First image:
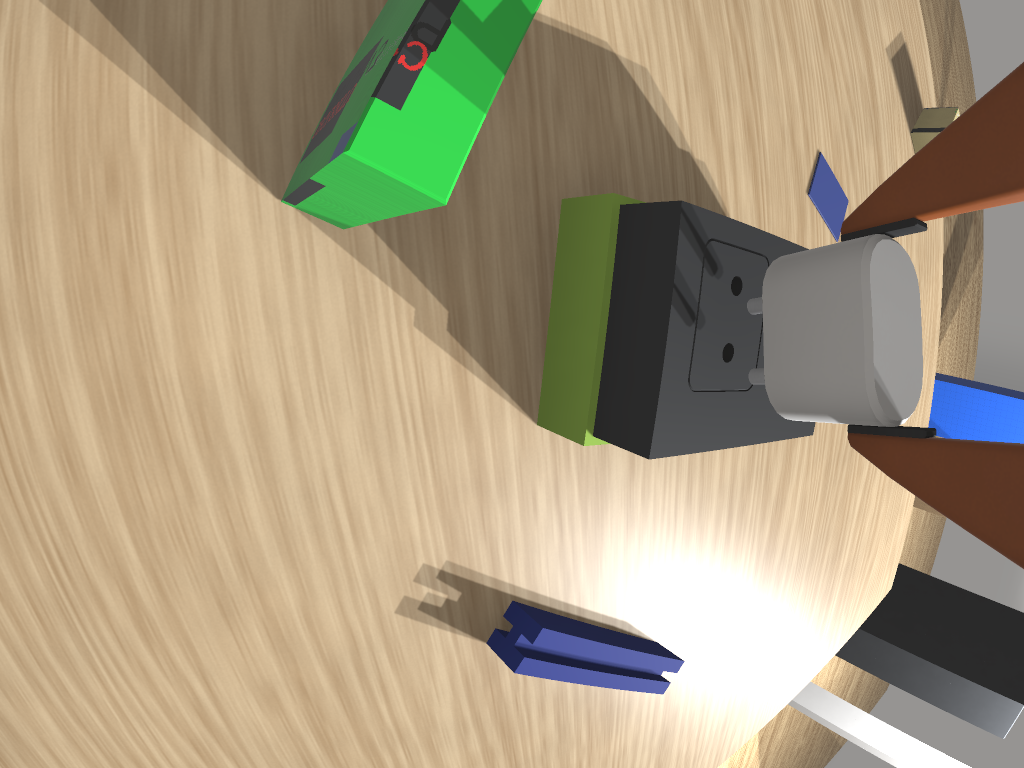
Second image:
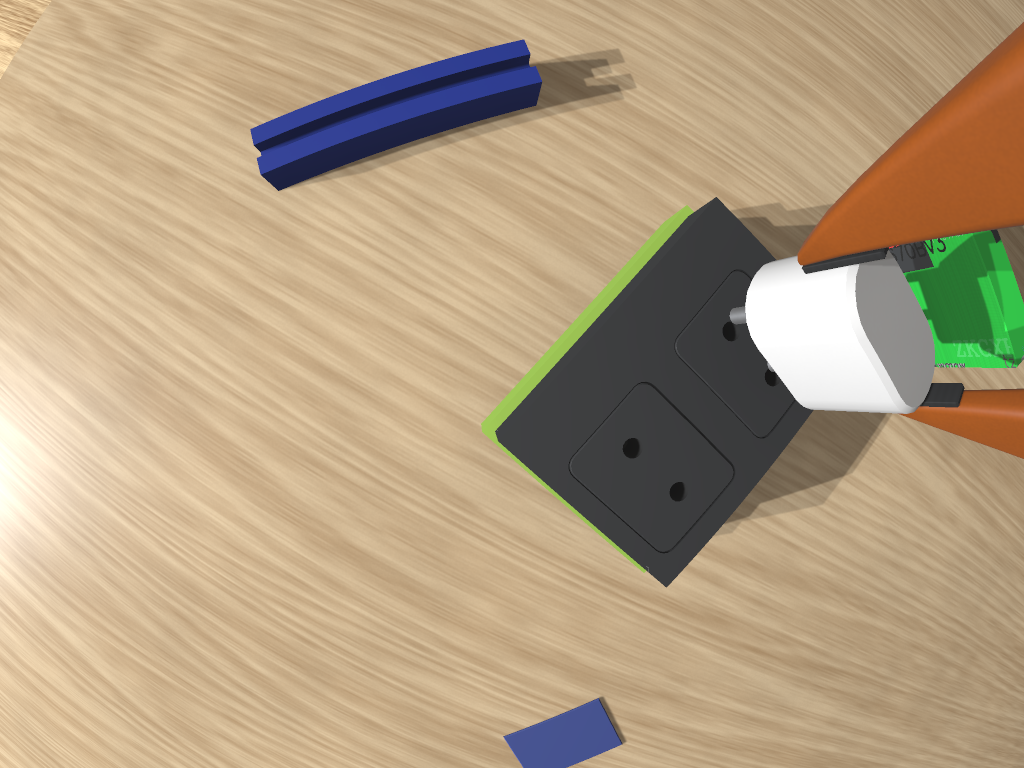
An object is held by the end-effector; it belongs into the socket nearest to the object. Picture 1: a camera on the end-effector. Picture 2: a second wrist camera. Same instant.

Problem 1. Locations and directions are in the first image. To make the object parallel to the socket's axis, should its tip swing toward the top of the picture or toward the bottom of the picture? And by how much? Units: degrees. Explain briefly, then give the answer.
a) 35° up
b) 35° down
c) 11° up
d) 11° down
Tip at [752, 341]
30 mm back along its center line: [839, 334]
If it were straight, that would be at [850, 360]
The difference has a component of 23.6 px toward the top of the picture
At about 4.23 px/mm, that's 23.6 / 4.23 = 5.6 mm
Its back end leans asin(5.6 / 30) = 11° that way, so its tip points toward the bottom of the picture
Answer: c
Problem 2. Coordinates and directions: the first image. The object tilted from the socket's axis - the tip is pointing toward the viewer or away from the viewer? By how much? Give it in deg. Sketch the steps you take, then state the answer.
If it were straight, the object would be seen about 57° from end-on
It's seen about 45° from end-on
Its back end leans 57 - 45 = 12° toward the viewer, so its tip points away from the viewer
Answer: 12° away
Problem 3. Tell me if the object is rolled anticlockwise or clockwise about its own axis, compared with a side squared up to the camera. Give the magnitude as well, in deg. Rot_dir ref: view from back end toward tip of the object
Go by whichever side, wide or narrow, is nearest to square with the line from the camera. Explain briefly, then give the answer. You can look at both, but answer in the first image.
Across its tip, its midline runs from [750, 299] to [752, 384]
Square to the camera, that would run from [747, 299] to [755, 384]
So it's rolled about 6° clockwise
Answer: 6° clockwise
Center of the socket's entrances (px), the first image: [732, 319]
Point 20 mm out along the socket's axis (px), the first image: [793, 328]
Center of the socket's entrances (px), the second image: [752, 354]
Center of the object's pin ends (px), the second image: [753, 340]
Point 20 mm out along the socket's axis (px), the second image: [788, 352]
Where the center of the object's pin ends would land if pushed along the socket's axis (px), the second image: [741, 341]
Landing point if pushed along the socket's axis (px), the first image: [730, 337]
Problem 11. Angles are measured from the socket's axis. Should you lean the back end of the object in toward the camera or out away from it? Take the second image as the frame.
toward
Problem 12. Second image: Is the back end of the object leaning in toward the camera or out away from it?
away
